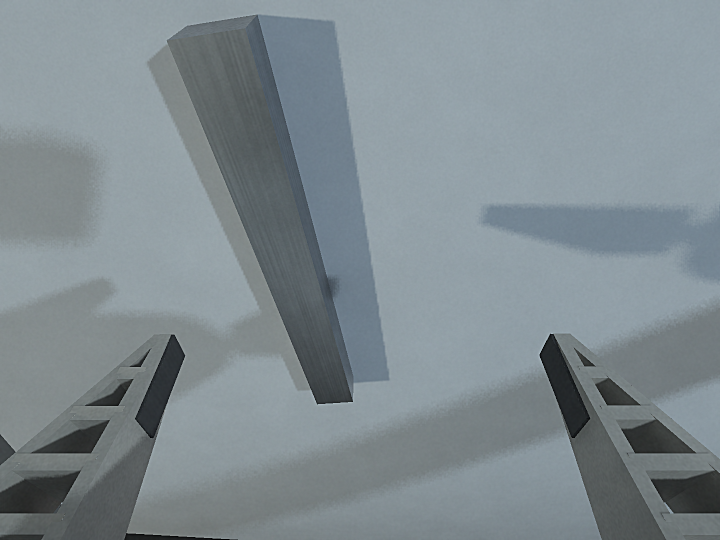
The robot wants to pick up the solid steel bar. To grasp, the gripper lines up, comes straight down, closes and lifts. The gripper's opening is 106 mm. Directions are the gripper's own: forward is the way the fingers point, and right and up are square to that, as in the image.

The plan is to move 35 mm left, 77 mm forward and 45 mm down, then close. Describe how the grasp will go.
It's held firmly, and lifts cleanly.

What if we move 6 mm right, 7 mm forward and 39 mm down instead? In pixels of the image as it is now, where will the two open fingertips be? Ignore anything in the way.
[235, 393] and [520, 392]

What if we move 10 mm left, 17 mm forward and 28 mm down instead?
[191, 351] and [477, 351]

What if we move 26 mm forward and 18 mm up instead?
[190, 241] and [533, 240]

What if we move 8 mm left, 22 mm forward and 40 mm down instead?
[208, 360] and [473, 360]

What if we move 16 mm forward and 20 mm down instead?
[212, 341] and [511, 340]

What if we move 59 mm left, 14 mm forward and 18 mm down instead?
[41, 342] and [345, 341]

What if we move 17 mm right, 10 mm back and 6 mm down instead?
[234, 385] and [609, 384]
